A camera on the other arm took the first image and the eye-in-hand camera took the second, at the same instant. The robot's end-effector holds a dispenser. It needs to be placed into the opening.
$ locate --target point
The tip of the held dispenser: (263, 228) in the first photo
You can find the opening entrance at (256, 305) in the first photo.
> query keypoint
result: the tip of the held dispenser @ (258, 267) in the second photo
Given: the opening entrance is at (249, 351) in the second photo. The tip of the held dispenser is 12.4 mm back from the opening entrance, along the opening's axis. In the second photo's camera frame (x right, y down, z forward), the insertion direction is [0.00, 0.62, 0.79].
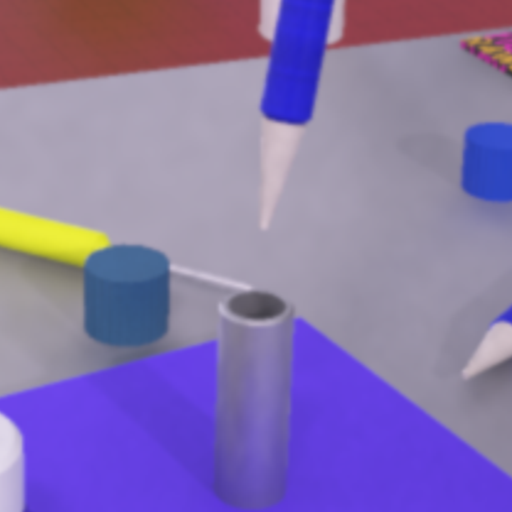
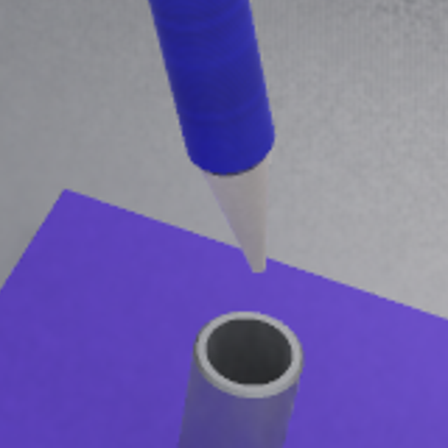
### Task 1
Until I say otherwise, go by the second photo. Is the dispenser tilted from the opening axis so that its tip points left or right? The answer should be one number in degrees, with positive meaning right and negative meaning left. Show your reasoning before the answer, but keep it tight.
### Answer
Tip at (258, 267)
30 mm back along its center line: (205, 27)
If it were straight, that would be at (307, 19)
The difference has a component of 98.7 px left
At about 12.64 px/mm, that's 98.7 / 12.64 = 7.8 mm
Its back end leans asin(7.8 / 30) = 15° that way, so its tip points right
Answer: +15
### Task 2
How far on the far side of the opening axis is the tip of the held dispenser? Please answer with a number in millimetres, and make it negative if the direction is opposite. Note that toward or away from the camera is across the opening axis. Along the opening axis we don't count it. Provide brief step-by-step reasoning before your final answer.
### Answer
The second photo: tip at (258, 267), opening at (249, 351)
The first photo: tip at (263, 228), opening at (256, 305)
Let g be the gap along the axis, d the offset away from the second photo's camera, and s the offset to the right in the second photo
s ≈ -0.6 mm
In the second photo it looks 7.9 mm out along the axis: 0.63 g + 0.78 d = 7.9
In the first photo it looks 11.1 mm out along the axis: 0.89 g - 0.33 d - 0.32 s = 11.1
Solving: g = 12.3 mm, d = 0.2 mm
Answer: +0.2
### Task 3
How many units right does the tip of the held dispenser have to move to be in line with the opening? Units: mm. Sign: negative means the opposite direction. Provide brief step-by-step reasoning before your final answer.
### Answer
Tip at (258, 267), opening at (249, 351)
Gap along the axis ≈ 12.4 mm
Pushed straight in, it lands at (243, 348)
Its miss has a component of 6.3 px left
Scale that way ≈ 10.12 px/mm
Offset = 6.3 / 10.12 = 0.6 mm
Answer: +0.6
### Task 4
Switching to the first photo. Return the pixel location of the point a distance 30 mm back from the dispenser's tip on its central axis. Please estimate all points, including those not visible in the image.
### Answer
(302, 25)
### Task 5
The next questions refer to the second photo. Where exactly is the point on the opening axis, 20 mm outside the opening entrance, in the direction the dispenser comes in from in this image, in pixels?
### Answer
(276, 214)
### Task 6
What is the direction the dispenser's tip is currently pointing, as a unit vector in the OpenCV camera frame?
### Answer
[0.27, 0.60, 0.75]
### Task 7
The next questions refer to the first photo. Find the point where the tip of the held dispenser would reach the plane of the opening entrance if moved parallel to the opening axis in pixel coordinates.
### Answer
(260, 304)
